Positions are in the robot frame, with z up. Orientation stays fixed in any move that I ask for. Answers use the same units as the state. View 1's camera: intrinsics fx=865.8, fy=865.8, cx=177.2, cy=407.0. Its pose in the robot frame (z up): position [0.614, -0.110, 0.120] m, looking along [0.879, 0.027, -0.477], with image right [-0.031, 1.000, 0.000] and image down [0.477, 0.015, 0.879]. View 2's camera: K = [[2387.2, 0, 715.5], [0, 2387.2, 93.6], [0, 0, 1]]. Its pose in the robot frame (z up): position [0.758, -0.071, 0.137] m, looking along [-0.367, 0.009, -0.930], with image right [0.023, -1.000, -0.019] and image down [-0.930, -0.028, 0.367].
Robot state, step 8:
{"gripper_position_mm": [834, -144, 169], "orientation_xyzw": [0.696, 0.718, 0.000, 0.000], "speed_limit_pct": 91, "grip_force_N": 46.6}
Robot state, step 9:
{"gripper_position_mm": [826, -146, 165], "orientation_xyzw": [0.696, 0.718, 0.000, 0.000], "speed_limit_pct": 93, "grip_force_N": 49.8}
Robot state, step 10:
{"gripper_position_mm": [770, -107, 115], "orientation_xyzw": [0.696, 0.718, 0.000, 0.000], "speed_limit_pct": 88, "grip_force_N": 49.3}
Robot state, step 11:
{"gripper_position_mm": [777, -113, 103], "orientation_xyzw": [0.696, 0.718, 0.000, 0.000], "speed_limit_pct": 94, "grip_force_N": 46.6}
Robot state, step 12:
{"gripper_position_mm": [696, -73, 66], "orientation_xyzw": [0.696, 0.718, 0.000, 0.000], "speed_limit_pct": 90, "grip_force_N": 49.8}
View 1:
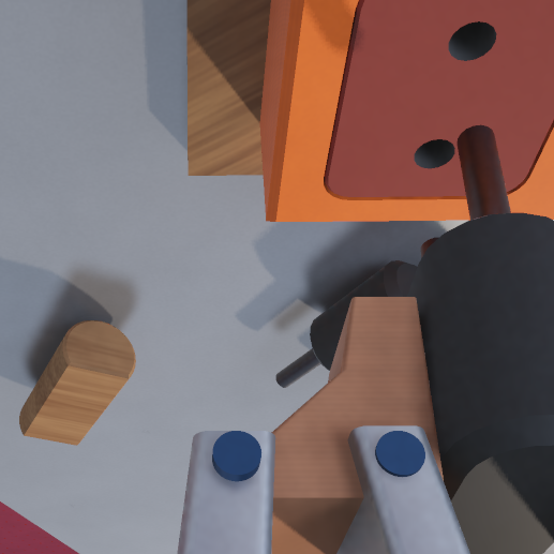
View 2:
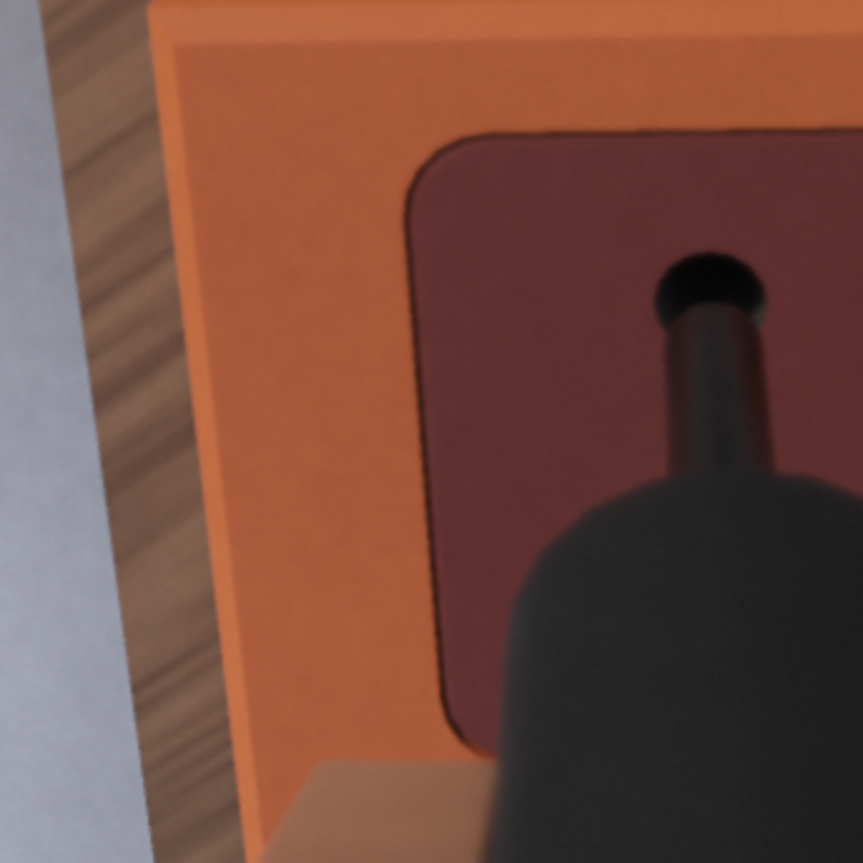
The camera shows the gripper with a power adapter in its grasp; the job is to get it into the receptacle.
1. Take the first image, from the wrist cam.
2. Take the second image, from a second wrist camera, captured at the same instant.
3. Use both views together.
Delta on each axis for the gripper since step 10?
[-74, 34, -49]
